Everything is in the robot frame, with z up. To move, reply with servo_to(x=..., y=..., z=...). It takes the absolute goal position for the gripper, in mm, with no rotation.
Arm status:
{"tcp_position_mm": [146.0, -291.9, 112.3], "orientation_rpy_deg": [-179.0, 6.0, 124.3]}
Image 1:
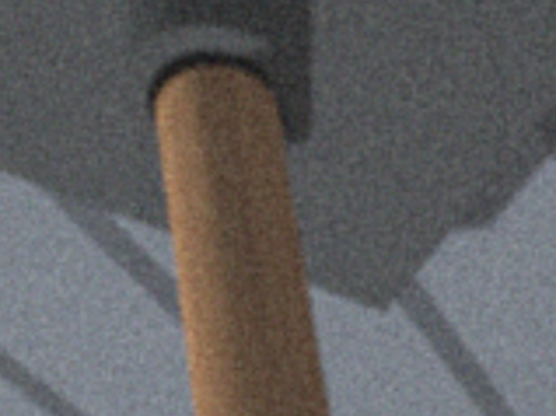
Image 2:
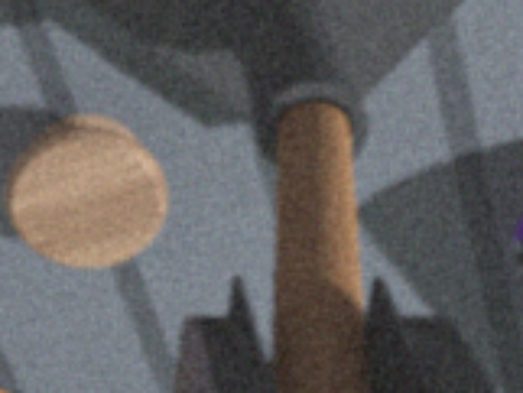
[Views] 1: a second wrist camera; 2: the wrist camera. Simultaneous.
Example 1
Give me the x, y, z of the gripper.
[146.0, -291.9, 112.3]

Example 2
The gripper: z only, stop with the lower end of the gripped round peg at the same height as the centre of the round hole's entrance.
servo_to(x=146.0, y=-291.9, z=111.5)
